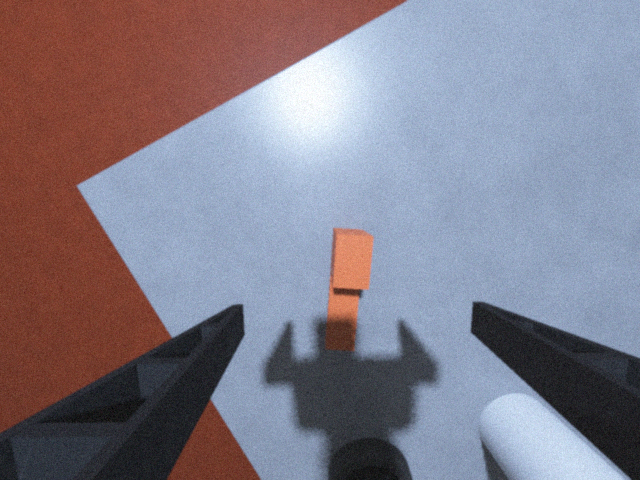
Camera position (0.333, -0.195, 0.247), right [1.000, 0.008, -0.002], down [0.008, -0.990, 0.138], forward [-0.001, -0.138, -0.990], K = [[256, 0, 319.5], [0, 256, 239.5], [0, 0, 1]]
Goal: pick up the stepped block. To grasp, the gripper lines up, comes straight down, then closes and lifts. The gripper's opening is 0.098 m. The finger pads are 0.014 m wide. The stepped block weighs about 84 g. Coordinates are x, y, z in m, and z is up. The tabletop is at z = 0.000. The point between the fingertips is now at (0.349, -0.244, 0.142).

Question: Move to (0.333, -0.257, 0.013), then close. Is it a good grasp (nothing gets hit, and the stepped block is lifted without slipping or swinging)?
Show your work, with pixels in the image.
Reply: Open fingertips: (267, 271) and (372, 270)
Their height above the table: 0.013 m
Way in: clear.
The fingers overlap it by 0.041 m from their tips.
Width at the pads: 0.027 m
Once gripped, the pads press on it head-on.
Weight: about 84 g
Center of mass: (346, 274), 0.001 m horizontally from the middle of where it's gripped
The pads can hold that.
Answer: Yes.

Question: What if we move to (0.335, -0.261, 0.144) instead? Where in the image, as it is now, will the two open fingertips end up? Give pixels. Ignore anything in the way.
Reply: (212, 358) and (437, 355)
